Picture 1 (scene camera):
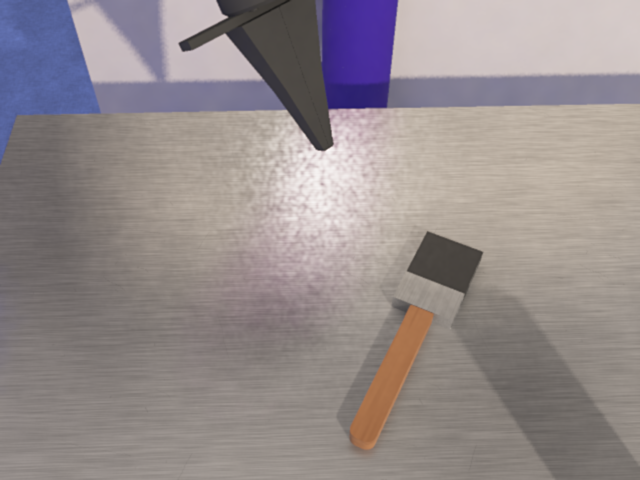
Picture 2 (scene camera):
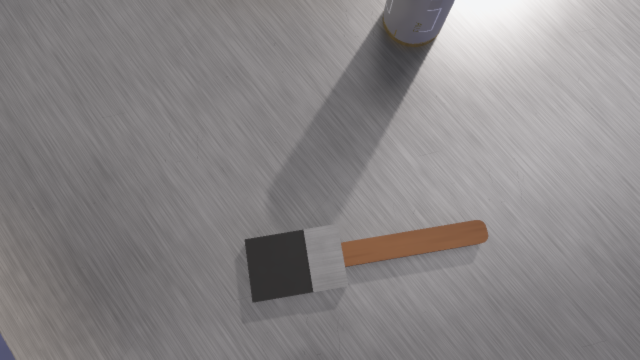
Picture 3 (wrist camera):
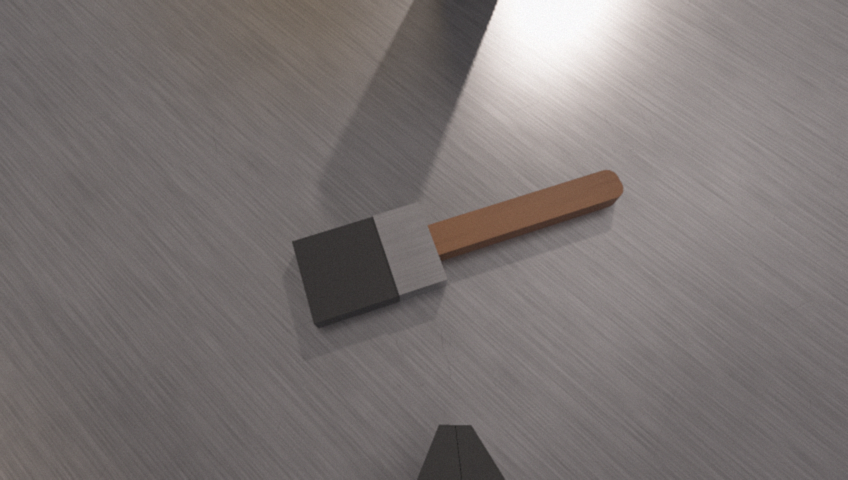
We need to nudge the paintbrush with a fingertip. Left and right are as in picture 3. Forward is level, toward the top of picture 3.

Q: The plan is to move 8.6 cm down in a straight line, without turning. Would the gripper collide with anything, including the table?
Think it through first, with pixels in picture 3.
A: Path of the gripper's tip: (454, 437) to (441, 438)
Height above the table: 10.8 cm to 2.1 cm
Nothing is in the way.
Answer: No
